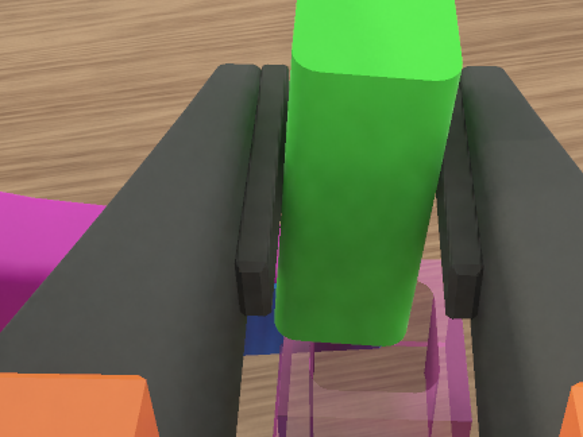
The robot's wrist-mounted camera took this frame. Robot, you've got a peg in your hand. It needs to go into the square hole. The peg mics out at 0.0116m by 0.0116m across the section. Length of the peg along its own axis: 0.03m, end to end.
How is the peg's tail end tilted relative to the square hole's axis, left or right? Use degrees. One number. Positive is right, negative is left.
+3.9
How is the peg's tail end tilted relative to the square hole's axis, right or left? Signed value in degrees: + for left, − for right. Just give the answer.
-3.9
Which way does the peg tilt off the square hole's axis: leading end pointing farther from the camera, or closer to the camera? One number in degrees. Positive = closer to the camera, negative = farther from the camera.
-0.2
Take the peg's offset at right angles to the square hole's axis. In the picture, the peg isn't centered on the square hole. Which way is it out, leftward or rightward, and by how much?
Leftward, 3.2 mm
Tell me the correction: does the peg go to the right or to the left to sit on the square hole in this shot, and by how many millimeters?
To the right, 3.2 millimeters
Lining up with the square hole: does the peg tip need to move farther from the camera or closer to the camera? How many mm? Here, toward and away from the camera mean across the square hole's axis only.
Farther, 0.9 mm
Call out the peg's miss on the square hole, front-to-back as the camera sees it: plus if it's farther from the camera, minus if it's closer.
-0.9 mm
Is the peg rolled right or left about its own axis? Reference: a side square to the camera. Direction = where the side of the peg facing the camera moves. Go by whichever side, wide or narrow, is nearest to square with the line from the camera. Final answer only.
Right
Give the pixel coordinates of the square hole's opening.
(374, 332)
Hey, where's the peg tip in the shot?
(341, 285)
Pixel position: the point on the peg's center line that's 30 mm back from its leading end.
(376, 26)
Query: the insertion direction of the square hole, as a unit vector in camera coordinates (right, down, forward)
[-0.02, 0.81, 0.58]
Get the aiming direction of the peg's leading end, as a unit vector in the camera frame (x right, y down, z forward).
[-0.08, 0.80, 0.59]
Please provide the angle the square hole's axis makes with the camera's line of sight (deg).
33.6°
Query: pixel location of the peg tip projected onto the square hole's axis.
(377, 279)
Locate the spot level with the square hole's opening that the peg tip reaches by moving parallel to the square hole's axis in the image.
(340, 338)
